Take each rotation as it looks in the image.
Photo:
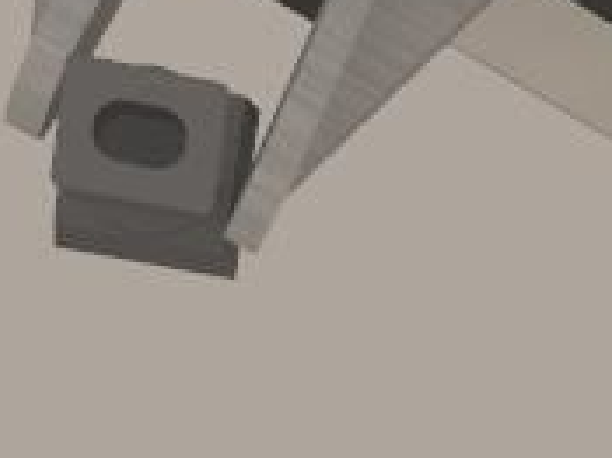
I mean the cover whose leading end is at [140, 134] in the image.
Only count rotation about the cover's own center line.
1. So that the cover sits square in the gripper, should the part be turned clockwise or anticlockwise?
Clockwise
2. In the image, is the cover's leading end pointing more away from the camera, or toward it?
Toward
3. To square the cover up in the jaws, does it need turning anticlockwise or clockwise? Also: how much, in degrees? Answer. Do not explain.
17° clockwise
